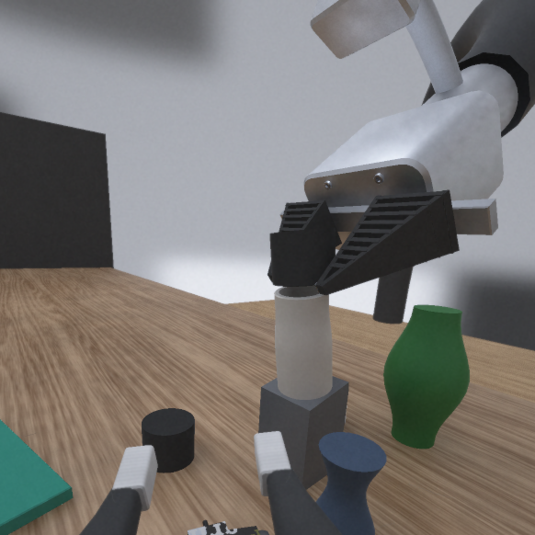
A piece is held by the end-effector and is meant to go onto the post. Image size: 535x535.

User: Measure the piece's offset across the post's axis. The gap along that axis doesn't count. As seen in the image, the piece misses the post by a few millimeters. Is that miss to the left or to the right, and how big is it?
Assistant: To the right, 1.5 mm

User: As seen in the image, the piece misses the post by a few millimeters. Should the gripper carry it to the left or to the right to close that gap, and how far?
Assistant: To the left, 1.5 mm

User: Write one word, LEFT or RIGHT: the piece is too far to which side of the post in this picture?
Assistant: RIGHT

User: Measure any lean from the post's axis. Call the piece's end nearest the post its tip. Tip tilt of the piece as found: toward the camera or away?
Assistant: As found, the tip is tilted 8° toward the camera.

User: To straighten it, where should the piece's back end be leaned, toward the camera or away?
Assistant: It should be leaned toward the camera.

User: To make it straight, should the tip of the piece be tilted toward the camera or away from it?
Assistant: The tip should be tilted 8° away from the camera.
